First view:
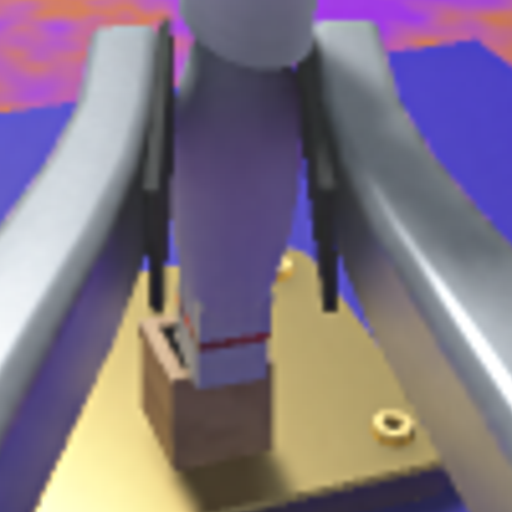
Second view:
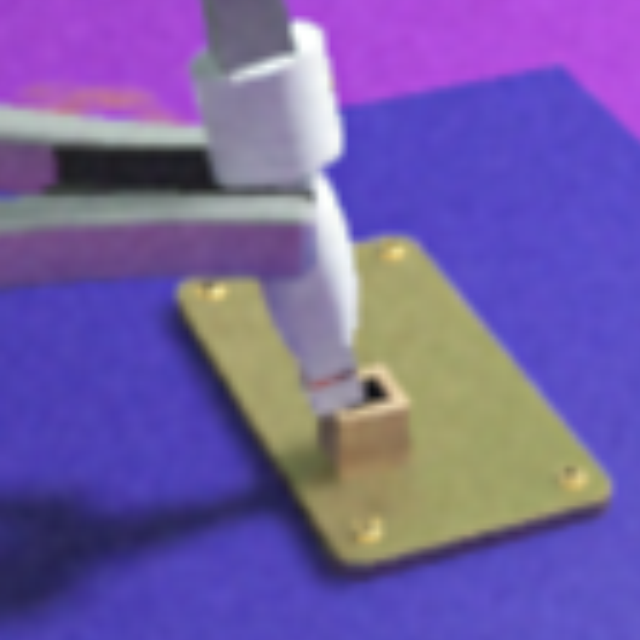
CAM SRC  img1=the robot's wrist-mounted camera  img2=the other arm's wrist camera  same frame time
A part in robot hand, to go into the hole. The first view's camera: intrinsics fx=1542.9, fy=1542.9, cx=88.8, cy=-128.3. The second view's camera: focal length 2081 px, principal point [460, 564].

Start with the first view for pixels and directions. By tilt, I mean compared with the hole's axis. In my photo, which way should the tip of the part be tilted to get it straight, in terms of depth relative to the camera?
Toward the camera

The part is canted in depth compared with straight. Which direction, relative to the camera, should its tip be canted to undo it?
Toward the camera

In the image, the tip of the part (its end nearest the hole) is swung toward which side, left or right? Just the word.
left

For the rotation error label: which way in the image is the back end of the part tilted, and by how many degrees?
Right, 3.6°

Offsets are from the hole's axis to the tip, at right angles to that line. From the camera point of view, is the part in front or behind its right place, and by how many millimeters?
In front, 4.1 mm

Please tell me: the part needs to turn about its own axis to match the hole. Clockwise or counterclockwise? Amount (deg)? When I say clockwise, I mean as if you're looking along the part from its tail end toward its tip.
Hard to tell from this view: somewhere between 16.0 degrees clockwise and 12.0 degrees counterclockwise. I'd look again from closer, or from another side.

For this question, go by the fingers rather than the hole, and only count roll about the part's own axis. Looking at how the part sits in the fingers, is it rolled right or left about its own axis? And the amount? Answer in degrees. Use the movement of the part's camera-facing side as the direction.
Can't tell exactly from this view: somewhere between 14.0 degrees right and 42.0 degrees right. I'd look again from closer, or from another side.
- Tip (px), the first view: [219, 359]
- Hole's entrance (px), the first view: [204, 339]
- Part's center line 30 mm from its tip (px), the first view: [238, 99]
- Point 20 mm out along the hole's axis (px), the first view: [201, 159]
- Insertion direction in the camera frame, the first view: [0.03, 0.95, 0.30]
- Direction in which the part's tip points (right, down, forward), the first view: [-0.02, 0.90, 0.44]
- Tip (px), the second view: [332, 395]
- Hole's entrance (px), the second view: [362, 392]
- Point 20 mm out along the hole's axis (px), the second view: [357, 269]
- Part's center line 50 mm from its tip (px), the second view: [260, 80]
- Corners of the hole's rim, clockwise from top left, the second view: [328, 385], [376, 373], [395, 400], [347, 412]
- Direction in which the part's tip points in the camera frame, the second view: [0.14, 0.72, 0.68]
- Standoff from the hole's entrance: 0.7 mm
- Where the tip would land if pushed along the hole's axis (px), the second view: [332, 400]
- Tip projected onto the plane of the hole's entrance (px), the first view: [219, 365]

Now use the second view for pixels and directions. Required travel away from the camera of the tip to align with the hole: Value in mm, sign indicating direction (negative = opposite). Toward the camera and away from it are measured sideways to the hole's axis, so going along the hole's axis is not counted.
1.5

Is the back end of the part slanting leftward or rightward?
It slants leftward.

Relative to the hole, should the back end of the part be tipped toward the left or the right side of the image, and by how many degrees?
Toward the right side, 8.1 degrees

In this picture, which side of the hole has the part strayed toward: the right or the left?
It has strayed toward the left.

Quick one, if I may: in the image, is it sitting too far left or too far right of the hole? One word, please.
left
